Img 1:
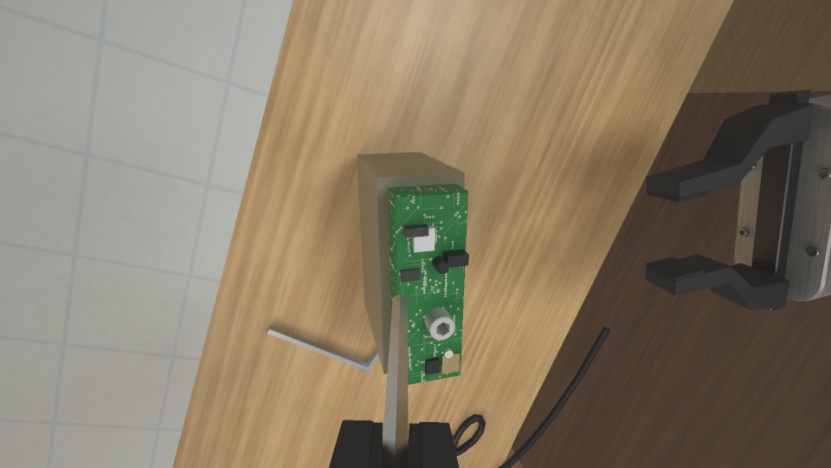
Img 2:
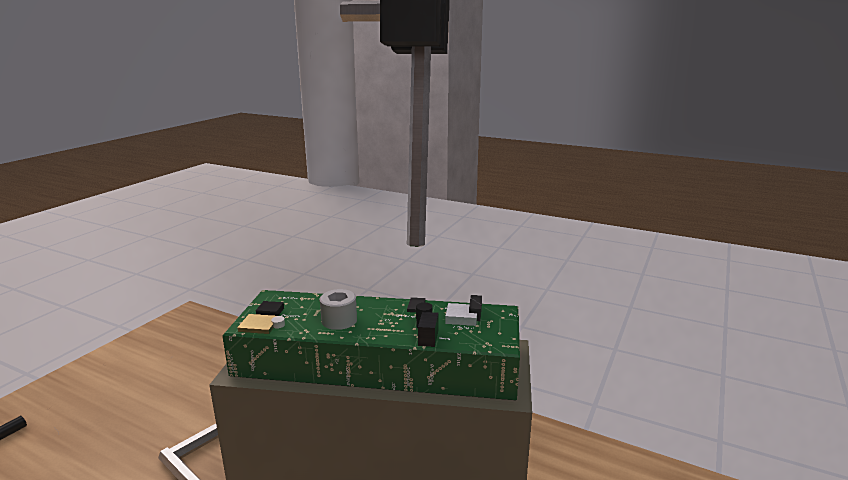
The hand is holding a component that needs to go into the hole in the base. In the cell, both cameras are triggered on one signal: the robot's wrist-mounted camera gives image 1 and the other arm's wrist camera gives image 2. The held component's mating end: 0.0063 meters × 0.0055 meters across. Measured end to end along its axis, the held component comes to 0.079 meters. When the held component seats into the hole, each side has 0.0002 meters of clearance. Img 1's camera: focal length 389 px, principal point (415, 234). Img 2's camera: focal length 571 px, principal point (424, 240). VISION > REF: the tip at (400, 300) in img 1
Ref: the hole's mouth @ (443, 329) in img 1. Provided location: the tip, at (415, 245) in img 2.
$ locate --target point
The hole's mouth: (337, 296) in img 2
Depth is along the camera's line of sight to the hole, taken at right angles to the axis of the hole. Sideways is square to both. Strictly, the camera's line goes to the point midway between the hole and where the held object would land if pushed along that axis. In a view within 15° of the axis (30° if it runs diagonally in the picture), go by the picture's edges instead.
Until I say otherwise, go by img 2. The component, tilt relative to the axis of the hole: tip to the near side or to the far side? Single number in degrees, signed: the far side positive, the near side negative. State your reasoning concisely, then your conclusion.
If it were straight, the component would be seen about 67° from end-on
It's seen about 80° from end-on
Its rear end leans 80 - 67 = 13° to the far side, so its tip points to the near side
Answer: -13
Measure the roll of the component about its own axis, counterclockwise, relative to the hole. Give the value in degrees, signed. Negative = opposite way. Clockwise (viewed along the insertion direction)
-3
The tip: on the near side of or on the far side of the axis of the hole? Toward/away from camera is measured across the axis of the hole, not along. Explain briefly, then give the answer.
Img 2: tip at (415, 245), hole at (337, 296)
Img 1: tip at (400, 300), hole at (443, 329)
Let g be the gap along the axis, d the offset away from img 2's camera, and s the offset to the right in img 2
s ≈ 26.1 mm
In img 2 it looks 15.0 mm out along the axis: 0.89 g + 0.46 d - 0.04 s = 15.0
In img 1 it looks -8.6 mm across the axis (right is positive): -0.97 d + 0.24 s = -8.6
Solving: g = 10.1 mm, d = 15.3 mm
Answer: far side
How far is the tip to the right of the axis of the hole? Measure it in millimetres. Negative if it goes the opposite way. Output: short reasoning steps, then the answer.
Tip at (415, 245), hole at (337, 296)
Gap along the axis ≈ 10.2 mm
Pushed straight in, it lands at (416, 272)
Its miss has a component of 79.0 px right
Scale that way ≈ 3.03 px/mm
Offset = 79.0 / 3.03 = 26.1 mm
Answer: 26.1
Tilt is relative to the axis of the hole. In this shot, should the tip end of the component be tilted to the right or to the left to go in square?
It should be tilted to the right.
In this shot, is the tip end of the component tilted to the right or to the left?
It's tilted to the left.
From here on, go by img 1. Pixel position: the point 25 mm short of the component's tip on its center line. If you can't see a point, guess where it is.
(398, 340)
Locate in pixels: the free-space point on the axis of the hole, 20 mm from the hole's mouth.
(459, 357)
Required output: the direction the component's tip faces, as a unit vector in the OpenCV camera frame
[-0.02, -0.33, 0.95]
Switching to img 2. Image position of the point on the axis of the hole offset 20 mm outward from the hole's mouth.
(333, 238)
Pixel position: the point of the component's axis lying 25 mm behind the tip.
(417, 171)
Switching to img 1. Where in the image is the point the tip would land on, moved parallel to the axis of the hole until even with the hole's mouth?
(394, 288)
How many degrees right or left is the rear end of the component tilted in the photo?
12° left.
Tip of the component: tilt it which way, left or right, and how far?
12° to the left
